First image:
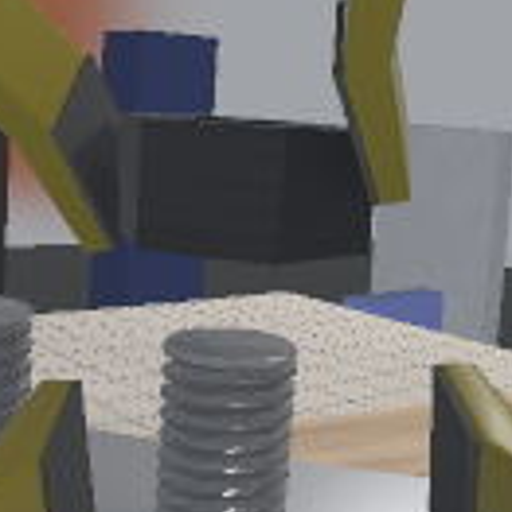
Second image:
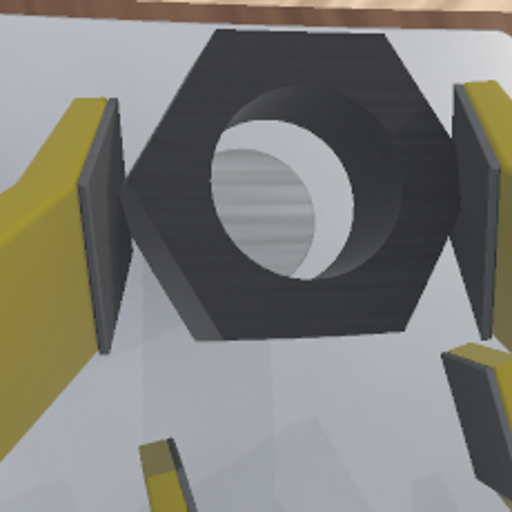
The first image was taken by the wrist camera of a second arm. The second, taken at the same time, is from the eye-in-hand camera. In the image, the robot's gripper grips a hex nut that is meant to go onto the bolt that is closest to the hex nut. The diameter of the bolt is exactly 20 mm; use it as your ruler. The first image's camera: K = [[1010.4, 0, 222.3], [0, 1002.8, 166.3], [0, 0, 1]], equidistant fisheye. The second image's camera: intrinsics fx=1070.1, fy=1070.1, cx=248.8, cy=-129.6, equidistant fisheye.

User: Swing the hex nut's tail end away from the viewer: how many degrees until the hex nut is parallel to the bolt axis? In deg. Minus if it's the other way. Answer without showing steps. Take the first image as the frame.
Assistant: 0
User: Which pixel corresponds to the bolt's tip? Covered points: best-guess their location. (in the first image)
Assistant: (231, 342)
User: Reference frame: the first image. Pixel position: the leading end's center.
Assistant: (237, 241)
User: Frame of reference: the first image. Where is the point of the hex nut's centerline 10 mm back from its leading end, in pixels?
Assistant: (242, 170)
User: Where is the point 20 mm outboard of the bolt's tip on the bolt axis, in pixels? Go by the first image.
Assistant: (240, 203)
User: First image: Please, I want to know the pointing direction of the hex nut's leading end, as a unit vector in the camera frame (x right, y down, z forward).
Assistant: [-0.07, 1.00, 0.07]
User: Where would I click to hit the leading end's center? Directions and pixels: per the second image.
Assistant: (270, 203)
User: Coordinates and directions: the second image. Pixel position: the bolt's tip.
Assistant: (244, 219)
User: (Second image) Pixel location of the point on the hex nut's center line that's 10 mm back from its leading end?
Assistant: (291, 191)
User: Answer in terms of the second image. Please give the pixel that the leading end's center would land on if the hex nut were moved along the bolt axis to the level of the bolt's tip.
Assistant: (244, 219)
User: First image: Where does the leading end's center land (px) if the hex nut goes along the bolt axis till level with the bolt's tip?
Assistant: (231, 342)
